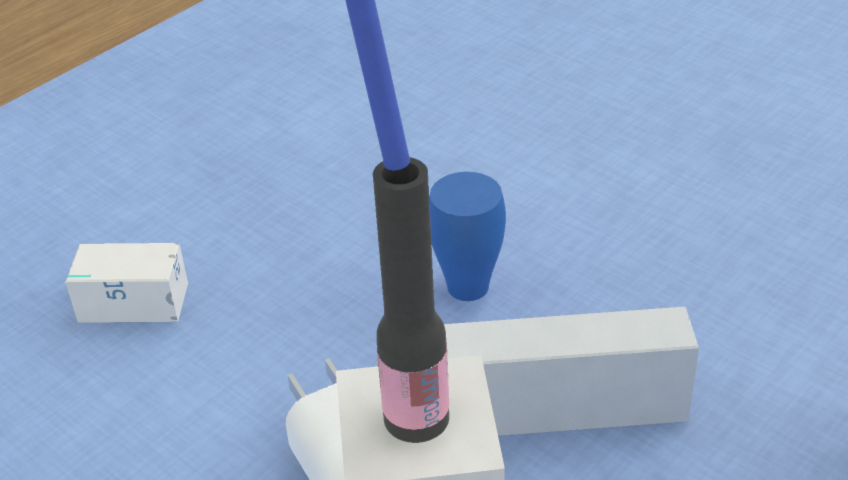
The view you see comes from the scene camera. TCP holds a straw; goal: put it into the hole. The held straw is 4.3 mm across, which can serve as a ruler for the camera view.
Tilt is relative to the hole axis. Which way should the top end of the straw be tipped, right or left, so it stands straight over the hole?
It should be tipped right.
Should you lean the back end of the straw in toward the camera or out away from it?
toward
